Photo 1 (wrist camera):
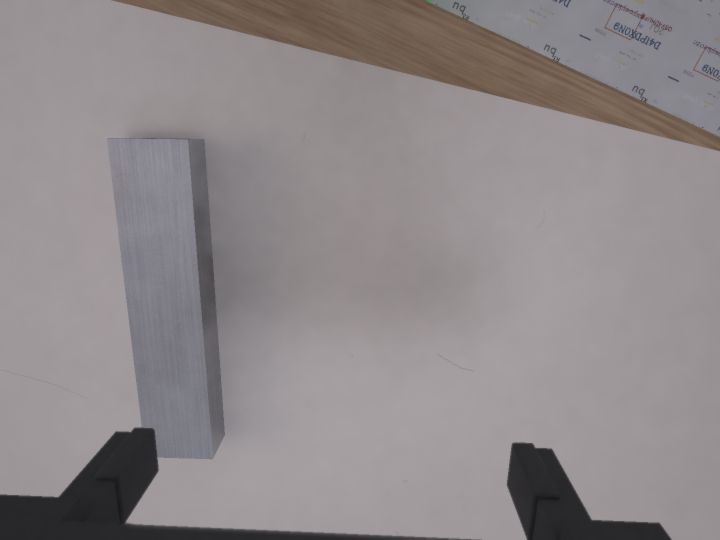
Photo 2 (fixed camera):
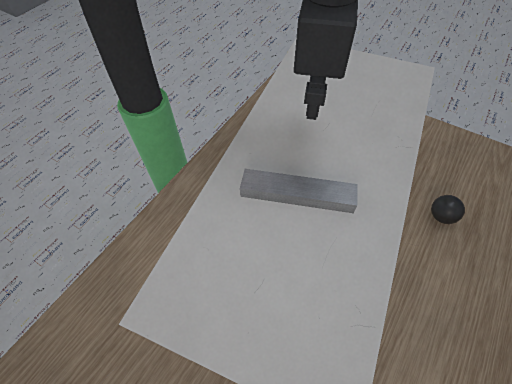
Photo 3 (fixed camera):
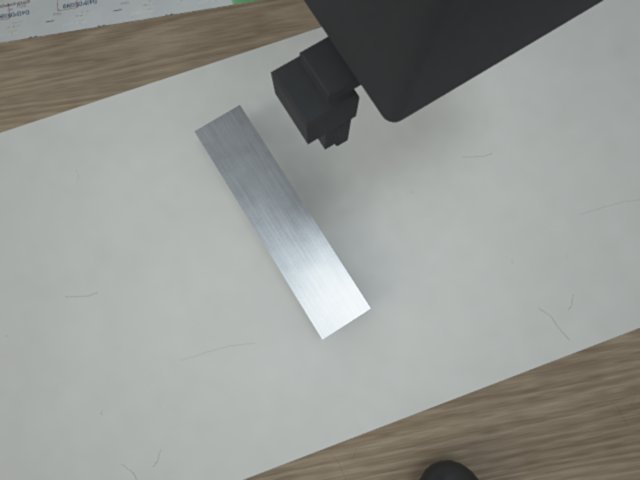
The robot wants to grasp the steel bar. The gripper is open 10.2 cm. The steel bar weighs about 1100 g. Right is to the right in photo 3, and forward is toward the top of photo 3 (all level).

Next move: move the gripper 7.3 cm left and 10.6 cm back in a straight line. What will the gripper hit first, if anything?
Nothing
